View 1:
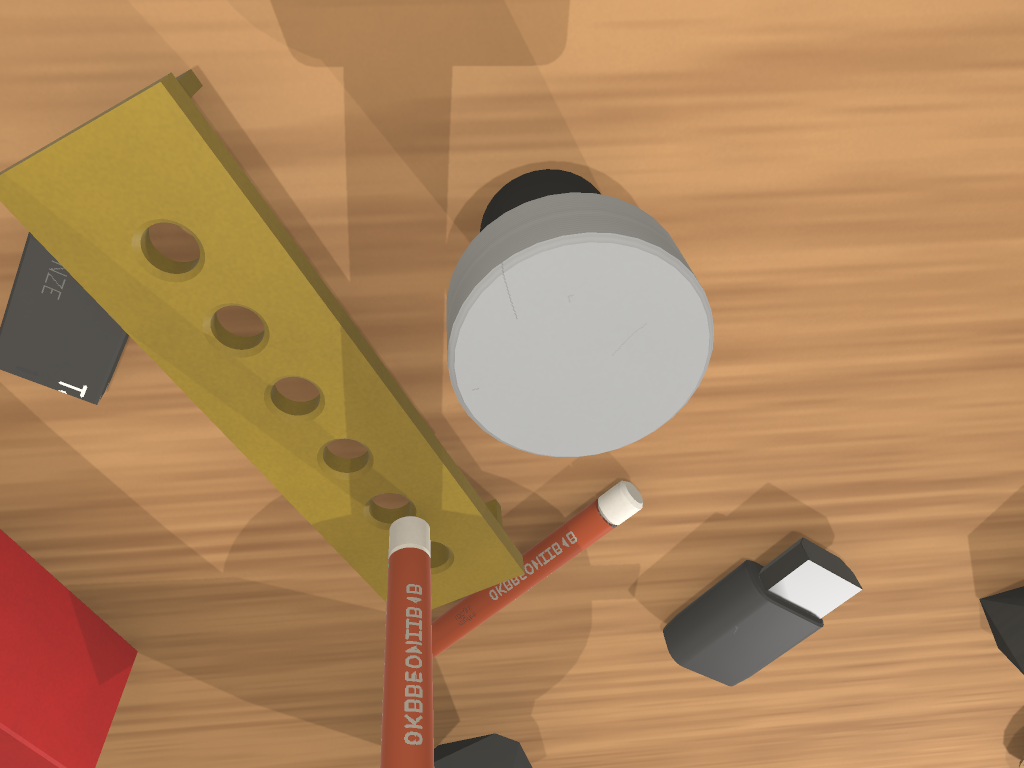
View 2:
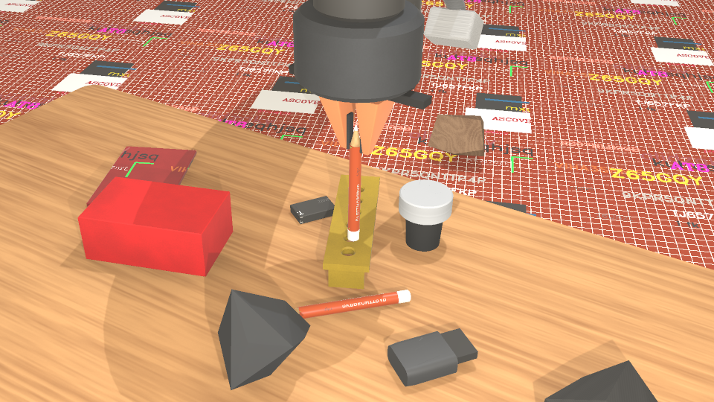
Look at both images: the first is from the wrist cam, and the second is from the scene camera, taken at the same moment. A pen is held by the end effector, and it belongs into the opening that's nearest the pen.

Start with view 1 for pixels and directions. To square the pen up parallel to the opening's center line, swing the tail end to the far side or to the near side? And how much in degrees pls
1° to the near side

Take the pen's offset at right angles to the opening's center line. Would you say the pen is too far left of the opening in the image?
No

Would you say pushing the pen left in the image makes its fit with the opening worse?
No

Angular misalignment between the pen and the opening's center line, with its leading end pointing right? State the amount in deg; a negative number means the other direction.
-1

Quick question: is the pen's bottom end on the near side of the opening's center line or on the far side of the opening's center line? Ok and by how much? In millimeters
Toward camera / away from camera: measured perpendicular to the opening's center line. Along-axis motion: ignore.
2 mm to the far side

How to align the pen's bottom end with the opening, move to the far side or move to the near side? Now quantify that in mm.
2 mm to the near side
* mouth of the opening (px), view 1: (390, 511)
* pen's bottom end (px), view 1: (409, 526)
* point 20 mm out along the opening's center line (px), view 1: (385, 587)
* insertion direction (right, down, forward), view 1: [-0.09, -0.59, 0.81]
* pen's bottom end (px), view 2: (353, 238)
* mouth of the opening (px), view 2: (350, 237)
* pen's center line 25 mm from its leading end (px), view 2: (354, 210)
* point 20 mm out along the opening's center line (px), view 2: (350, 214)
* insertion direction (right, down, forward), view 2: [-0.02, 0.84, 0.54]
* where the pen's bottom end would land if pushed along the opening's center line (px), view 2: (353, 241)
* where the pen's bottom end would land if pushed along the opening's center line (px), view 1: (410, 519)
